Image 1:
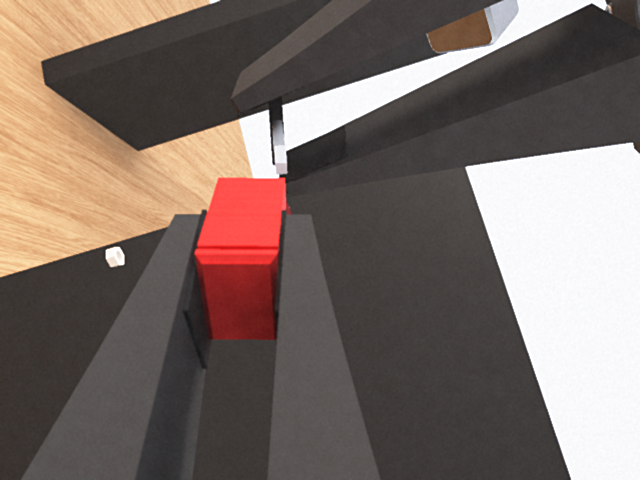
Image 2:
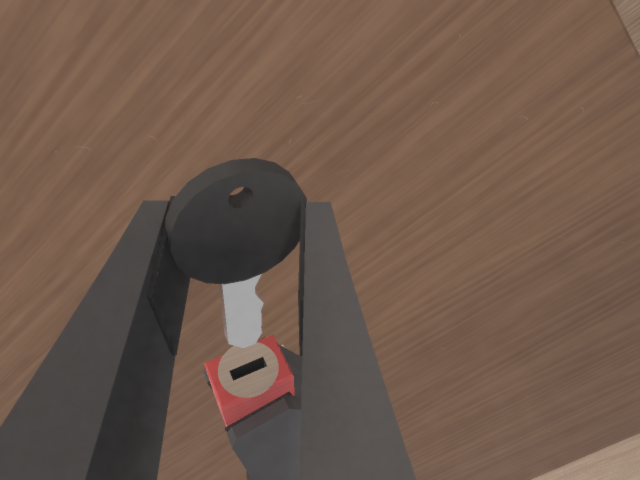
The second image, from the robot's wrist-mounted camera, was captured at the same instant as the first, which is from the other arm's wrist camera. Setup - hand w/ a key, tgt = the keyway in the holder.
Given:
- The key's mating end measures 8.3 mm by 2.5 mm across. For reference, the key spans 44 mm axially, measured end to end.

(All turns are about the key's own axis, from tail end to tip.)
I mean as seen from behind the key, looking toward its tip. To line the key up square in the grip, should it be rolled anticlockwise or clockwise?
clockwise
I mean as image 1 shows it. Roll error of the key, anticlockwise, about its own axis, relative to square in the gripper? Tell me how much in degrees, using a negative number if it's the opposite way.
-25
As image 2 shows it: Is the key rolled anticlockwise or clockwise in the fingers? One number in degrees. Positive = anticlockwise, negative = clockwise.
25
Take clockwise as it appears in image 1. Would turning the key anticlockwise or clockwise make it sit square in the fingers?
anticlockwise
